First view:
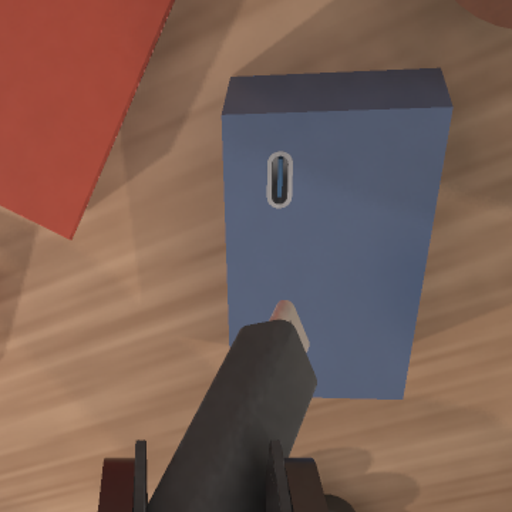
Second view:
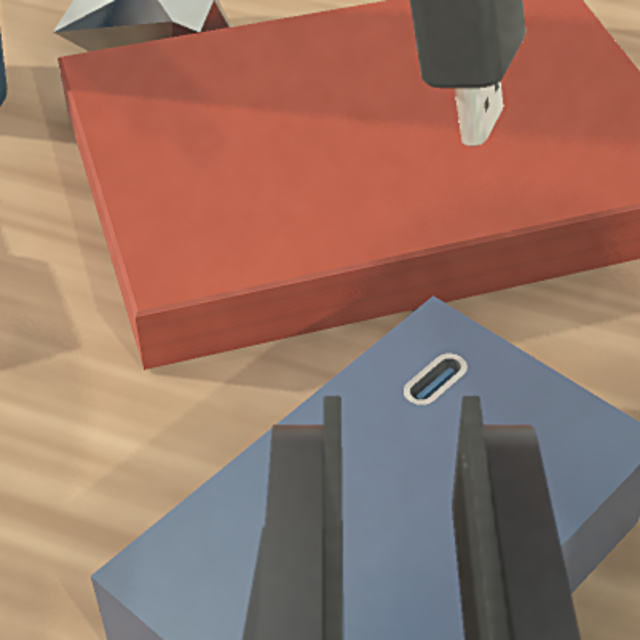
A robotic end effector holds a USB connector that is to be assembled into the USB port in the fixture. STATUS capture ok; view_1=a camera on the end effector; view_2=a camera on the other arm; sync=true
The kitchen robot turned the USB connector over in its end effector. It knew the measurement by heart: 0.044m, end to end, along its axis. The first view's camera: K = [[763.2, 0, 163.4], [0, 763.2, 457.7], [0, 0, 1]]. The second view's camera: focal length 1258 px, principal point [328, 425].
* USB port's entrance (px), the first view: [279, 180]
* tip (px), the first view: [293, 324]
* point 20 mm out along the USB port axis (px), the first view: [274, 239]
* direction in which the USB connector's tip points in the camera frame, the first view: [0.37, -0.69, 0.62]
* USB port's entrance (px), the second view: [435, 379]
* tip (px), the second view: [483, 125]
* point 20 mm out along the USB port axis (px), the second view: [447, 260]
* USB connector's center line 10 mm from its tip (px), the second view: [471, 30]
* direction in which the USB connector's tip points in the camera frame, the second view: [0.19, 0.73, 0.65]
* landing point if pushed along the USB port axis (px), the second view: [451, 397]
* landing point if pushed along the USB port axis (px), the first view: [299, 186]
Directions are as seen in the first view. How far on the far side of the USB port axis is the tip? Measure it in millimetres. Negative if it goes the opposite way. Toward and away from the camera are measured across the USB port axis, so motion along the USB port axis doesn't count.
0.9
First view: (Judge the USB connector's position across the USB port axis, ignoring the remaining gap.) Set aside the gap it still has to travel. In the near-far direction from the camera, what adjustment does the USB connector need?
Move it nearer the camera.
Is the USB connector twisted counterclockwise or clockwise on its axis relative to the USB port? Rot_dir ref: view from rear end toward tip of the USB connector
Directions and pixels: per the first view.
counterclockwise
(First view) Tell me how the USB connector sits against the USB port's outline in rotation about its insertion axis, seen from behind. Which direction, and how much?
Counterclockwise, 22 degrees
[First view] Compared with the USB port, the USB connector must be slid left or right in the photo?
Left
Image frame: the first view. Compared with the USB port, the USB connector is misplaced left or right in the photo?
Right
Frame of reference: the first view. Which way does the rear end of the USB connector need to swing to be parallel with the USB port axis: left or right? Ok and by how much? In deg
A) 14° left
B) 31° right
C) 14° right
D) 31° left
C
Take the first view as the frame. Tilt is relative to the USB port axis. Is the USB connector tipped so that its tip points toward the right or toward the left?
Its tip points toward the right.
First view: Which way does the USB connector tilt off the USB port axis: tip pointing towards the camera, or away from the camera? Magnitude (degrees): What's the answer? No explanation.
towards, 2°
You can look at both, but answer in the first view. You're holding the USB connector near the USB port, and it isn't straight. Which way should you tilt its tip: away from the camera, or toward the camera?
away
